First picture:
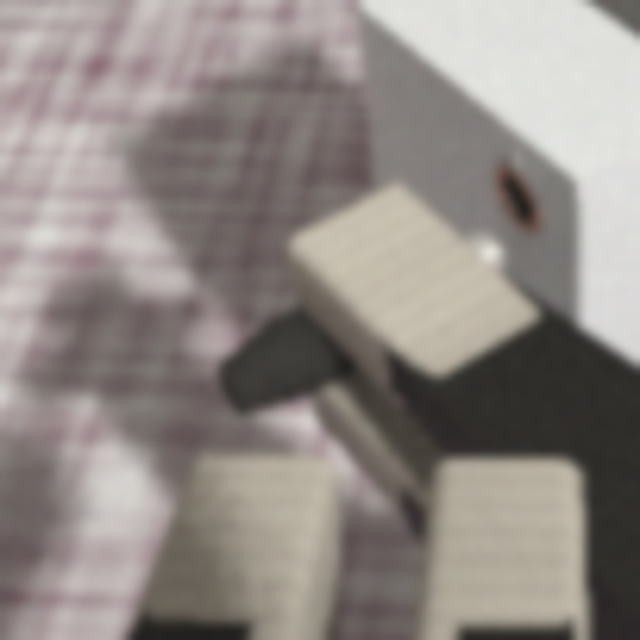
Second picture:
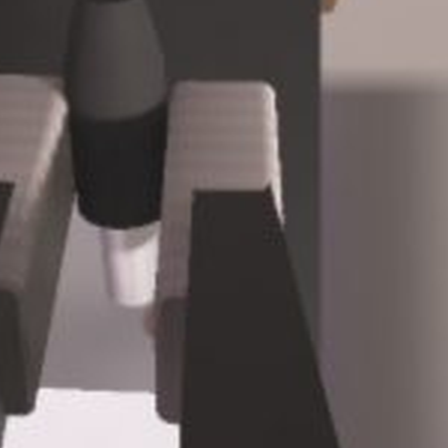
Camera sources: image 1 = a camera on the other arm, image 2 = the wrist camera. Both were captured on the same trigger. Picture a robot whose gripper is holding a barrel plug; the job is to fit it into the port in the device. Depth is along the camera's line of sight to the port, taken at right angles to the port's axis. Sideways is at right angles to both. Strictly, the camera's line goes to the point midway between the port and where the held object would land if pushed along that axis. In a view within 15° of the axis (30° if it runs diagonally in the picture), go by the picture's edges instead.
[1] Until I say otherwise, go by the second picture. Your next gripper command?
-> Tilt the barrel plug's tail end 3 degrees to the right and 5 degrees toward the viewer, pivoting on its leading end. Move the barrel plug 5.3 mm to the right. Then push it straight in.
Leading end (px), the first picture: (495, 248)
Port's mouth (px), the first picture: (518, 199)
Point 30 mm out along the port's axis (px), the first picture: (287, 326)
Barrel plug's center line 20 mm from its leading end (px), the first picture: (339, 331)
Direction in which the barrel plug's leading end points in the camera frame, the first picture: [0.82, -0.39, 0.41]
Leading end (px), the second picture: (133, 296)
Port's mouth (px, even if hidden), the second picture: (187, 322)
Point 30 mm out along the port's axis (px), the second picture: (187, 70)
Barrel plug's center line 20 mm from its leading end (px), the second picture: (118, 122)
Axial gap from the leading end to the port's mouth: 3.5 mm
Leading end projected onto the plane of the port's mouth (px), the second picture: (134, 321)
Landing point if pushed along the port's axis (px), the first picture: (520, 234)
